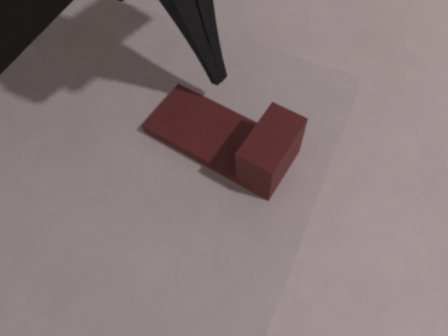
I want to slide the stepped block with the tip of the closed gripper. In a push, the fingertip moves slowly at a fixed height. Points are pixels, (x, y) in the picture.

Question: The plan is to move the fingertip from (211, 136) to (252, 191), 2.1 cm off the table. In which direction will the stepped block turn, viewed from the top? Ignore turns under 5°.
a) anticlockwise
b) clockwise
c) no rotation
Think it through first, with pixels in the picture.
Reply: In the picture, it goes mostly down.
The center of mass is at (241, 142).
The push's line passes left of the center of mass.
Pushing down, left of the center of mass, turns it counterclockwise.
Answer: a
